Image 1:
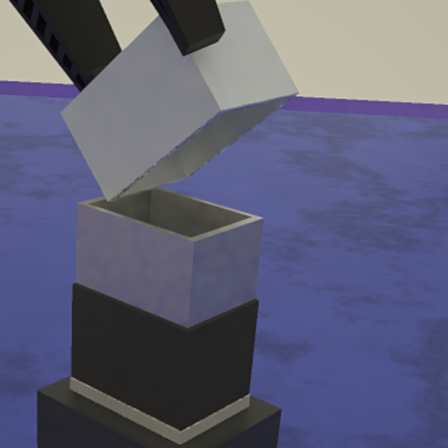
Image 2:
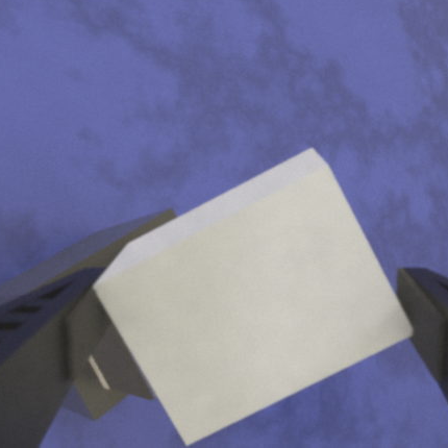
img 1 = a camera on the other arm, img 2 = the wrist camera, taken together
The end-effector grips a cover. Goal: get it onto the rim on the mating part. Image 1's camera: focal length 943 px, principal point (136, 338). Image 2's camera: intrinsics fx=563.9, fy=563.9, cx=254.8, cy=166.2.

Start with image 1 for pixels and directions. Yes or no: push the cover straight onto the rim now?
No. Swing the cover's tail end 31.7° right and 27.5° closer to the camera, pivoting on its leading end. Shift the cover 0.8 cm left and 0.7 cm closer to the camera. Then slide it straight on.
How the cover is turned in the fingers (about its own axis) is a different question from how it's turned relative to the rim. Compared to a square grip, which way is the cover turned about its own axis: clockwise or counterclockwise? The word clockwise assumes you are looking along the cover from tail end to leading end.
counterclockwise
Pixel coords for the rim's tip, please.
(169, 210)
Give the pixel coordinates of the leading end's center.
(202, 149)
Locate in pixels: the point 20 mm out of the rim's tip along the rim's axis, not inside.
(173, 137)
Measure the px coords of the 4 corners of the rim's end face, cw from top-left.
(77, 202), (149, 184), (263, 217), (193, 241)
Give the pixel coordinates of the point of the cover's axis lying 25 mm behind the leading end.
(159, 69)
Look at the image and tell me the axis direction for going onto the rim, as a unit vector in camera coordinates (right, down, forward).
[-0.04, 0.90, 0.43]
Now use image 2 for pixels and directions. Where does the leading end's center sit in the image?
(254, 261)
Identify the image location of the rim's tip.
(232, 304)
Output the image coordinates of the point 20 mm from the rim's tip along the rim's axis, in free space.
(280, 303)
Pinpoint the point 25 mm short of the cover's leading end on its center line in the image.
(254, 302)
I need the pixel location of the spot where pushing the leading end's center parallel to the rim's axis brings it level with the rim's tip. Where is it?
(219, 266)
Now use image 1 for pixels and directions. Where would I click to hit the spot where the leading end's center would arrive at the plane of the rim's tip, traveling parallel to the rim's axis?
(198, 204)
